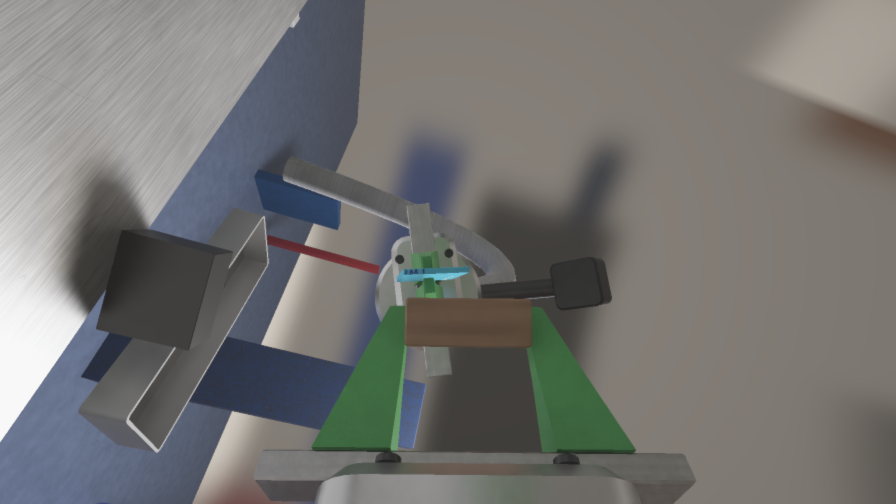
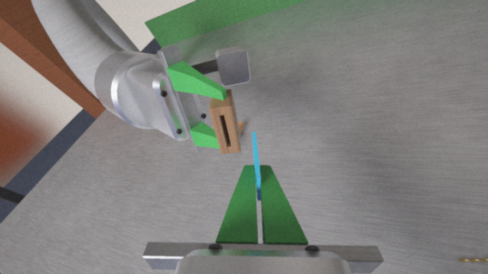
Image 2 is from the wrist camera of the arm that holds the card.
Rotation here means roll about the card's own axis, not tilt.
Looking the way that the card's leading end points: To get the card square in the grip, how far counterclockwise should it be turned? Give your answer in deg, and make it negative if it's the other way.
-4
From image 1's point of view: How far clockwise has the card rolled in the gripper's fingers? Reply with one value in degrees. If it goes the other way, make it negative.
+4
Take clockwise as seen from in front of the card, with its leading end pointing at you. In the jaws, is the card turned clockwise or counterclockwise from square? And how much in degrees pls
clockwise, 4 deg
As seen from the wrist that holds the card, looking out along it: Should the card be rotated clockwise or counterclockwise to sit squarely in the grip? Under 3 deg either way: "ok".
clockwise
